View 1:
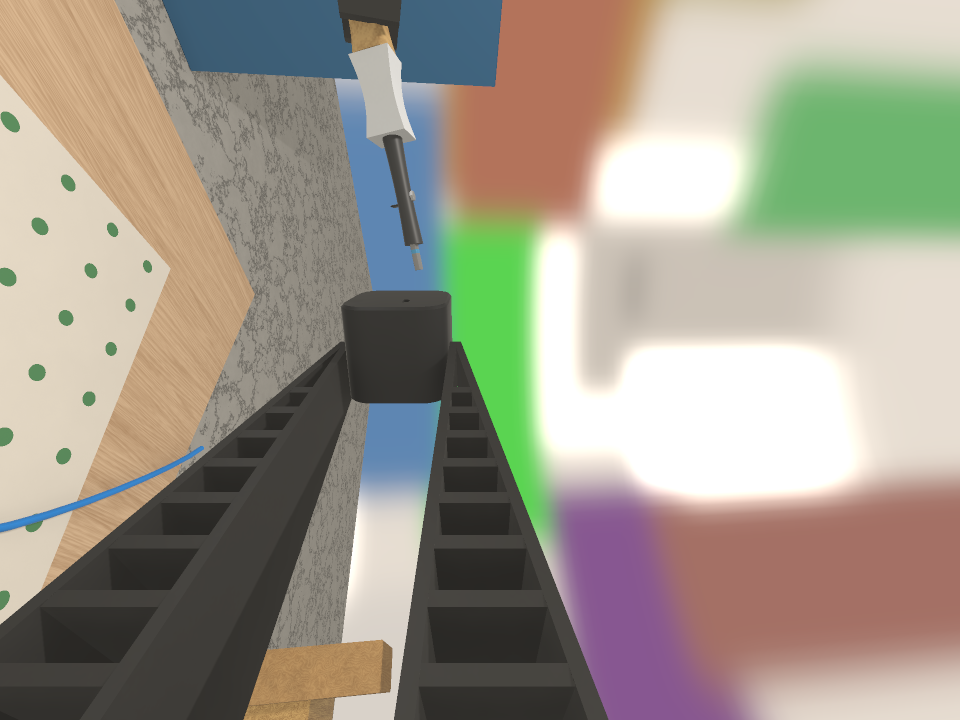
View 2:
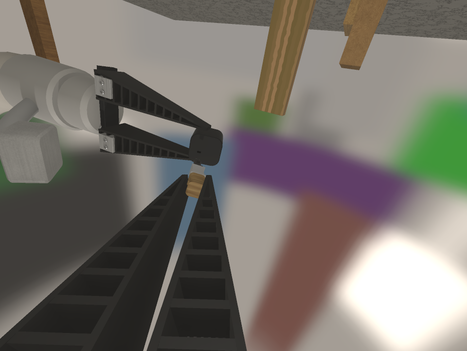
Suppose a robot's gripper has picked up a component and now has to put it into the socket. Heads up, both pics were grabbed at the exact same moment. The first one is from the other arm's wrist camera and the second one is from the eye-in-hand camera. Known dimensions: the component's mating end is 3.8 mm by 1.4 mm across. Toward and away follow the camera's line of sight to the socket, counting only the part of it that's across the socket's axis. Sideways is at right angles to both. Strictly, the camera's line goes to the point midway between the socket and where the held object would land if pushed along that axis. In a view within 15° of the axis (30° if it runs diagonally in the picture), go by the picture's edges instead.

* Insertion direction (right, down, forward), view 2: [-0.03, -0.48, 0.88]
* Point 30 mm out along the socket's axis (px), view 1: [399, 185]
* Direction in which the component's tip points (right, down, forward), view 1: [0.17, 0.96, 0.23]
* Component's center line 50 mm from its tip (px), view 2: [196, 179]
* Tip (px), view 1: [419, 269]
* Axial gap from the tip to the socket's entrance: 8.6 mm
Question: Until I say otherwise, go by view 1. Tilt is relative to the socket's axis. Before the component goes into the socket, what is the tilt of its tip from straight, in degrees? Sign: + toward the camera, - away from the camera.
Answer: +7°
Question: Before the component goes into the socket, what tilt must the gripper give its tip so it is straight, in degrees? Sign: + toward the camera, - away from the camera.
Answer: -7°
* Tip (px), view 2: [197, 159]
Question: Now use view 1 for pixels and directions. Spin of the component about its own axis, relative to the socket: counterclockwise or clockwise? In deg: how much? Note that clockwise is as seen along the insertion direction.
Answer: Hard to tell from this view: somewhere between 37° clockwise and 3° clockwise. I'd look again from closer, or from another side.
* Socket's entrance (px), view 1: [406, 300]
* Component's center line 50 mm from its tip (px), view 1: [377, 66]
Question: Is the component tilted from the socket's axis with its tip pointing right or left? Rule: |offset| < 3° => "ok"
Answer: Right
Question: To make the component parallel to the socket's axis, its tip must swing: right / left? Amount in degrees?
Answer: Left, 9°
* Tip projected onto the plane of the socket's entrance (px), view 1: [420, 300]
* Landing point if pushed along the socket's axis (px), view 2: [198, 156]
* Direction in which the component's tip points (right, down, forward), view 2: [-0.16, -0.34, 0.93]
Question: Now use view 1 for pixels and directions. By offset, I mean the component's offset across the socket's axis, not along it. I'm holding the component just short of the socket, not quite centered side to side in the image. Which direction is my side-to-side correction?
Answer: Leftward.
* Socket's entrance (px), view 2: [198, 152]
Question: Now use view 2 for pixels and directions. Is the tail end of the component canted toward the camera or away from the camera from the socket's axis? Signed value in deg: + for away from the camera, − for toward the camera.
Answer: -11
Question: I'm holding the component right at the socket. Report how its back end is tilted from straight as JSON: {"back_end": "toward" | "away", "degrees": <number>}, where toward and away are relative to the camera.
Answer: {"back_end": "toward", "degrees": 11}
